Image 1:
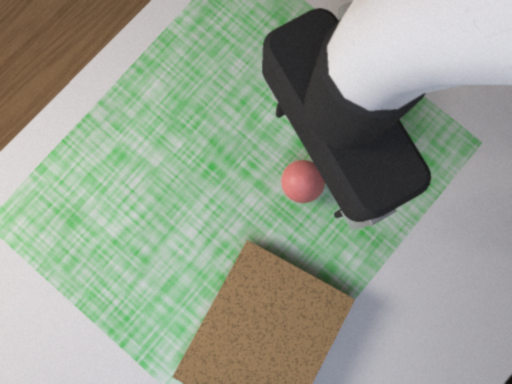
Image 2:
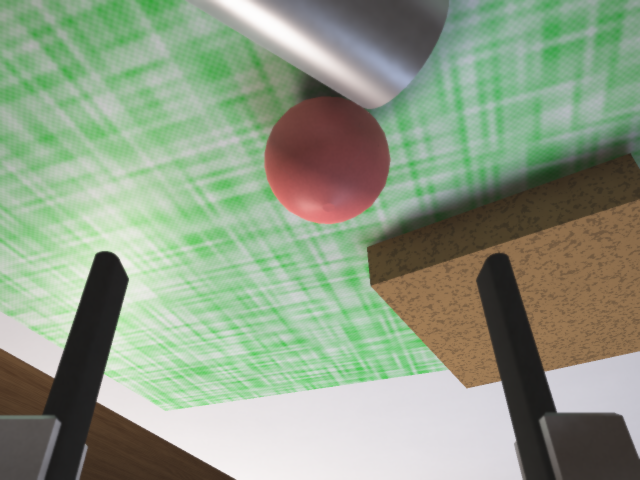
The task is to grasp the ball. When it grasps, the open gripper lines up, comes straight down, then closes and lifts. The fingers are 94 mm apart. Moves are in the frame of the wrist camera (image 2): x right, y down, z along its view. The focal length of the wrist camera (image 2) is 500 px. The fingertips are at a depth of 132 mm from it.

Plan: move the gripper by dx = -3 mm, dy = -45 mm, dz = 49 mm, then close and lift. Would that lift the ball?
Yes
